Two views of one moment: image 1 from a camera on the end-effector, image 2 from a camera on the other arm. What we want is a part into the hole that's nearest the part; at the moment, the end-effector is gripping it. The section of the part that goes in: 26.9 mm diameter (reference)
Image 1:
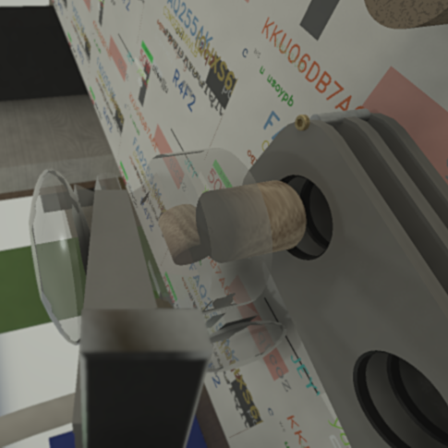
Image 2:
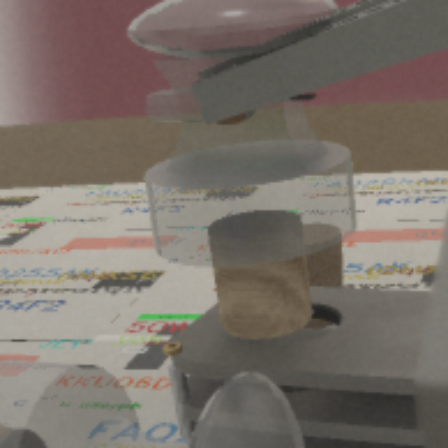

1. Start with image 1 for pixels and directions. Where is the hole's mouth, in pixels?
(297, 217)
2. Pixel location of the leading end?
(281, 214)
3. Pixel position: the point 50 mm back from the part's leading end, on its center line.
(162, 236)
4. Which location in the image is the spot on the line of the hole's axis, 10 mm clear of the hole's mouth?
(275, 221)
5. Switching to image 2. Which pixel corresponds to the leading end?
(267, 321)
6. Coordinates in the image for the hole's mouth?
(288, 322)
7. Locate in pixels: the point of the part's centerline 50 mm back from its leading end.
(246, 152)
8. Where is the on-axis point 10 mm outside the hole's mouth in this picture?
(283, 291)
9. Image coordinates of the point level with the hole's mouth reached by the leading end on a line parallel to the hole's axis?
(268, 328)
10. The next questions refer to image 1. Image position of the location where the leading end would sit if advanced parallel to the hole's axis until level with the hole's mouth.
(286, 213)
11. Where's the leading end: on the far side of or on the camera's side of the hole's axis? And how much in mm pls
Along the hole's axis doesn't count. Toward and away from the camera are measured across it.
Far side, 5.9 mm
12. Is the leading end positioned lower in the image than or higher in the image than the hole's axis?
Higher
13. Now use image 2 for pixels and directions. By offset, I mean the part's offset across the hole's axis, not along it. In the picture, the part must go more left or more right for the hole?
More right
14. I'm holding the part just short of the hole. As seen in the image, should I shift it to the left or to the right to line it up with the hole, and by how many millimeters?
To the right, 6.0 mm
